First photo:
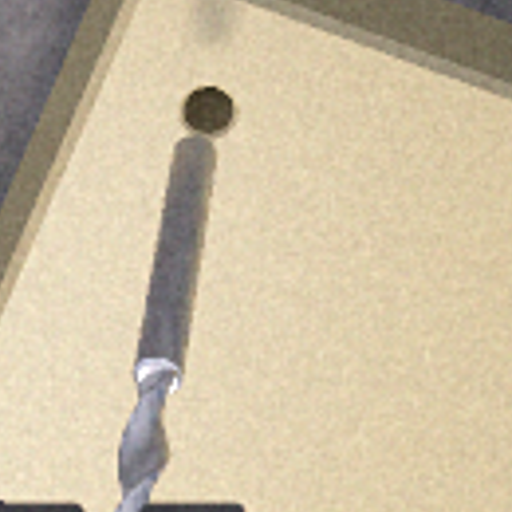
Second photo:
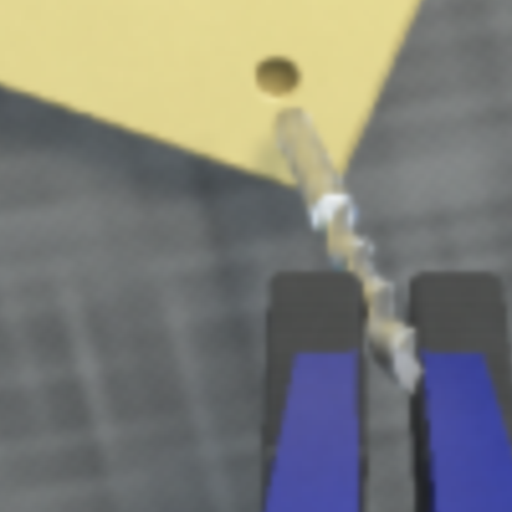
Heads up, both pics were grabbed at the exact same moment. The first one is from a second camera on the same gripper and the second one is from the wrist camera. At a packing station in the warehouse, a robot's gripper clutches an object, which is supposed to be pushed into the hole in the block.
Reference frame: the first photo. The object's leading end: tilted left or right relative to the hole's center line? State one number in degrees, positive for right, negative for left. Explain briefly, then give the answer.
Leading end at (195, 150)
30 mm back along its center line: (144, 456)
If it were straight, that would be at (223, 370)
The difference has a component of 91.4 px left
At about 16.18 px/mm, that's 91.4 / 16.18 = 5.6 mm
Its back end leans asin(5.6 / 30) = 11° that way, so its leading end points right
So: 11

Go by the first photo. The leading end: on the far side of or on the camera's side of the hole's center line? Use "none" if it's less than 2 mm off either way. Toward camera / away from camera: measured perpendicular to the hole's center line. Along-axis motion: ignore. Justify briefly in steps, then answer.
The first photo: leading end at (195, 150), hole at (208, 112)
The second photo: leading end at (290, 124), hole at (276, 79)
Let g be the gap along the axis, d the offset away from the first photo's camera, and s the offset to the right in the first photo
s ≈ -1.3 mm
In the first photo it looks 2.6 mm out along the axis: 0.43 g + 0.9 d + 0.01 s = 2.6
In the second photo it looks 3.7 mm out along the axis: 0.49 g - 0.86 d + 0.16 s = 3.7
Solving: g = 7.1 mm, d = -0.5 mm
So: none

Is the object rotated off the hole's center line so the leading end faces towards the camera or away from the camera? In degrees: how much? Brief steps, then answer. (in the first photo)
Leading end at (195, 150)
30 mm back along its center line: (144, 456)
If it were straight, that would be at (223, 370)
The difference has a component of 86.2 px away from the camera
At about 14.24 px/mm, that's 86.2 / 14.24 = 6.1 mm
Its back end leans asin(6.1 / 30) = 12° that way, so its leading end points towards the camera
So: Towards, 12°

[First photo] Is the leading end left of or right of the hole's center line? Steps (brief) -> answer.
Leading end at (195, 150), hole at (208, 112)
Gap along the axis ≈ 7.1 mm
Pushed straight in, it lands at (190, 108)
Its miss has a component of 17.7 px left
Scale that way ≈ 13.29 px/mm
Offset = 17.7 / 13.29 = 1.3 mm
So: Left
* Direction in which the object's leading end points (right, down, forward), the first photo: [0.17, -0.49, 0.86]
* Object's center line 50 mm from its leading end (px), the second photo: (403, 360)
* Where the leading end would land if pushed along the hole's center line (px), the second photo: (292, 82)

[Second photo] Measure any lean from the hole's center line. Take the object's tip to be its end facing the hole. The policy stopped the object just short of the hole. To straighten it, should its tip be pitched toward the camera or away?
Its tip should be pitched toward the camera.

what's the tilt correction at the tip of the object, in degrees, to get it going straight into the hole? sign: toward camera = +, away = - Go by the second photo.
+14°
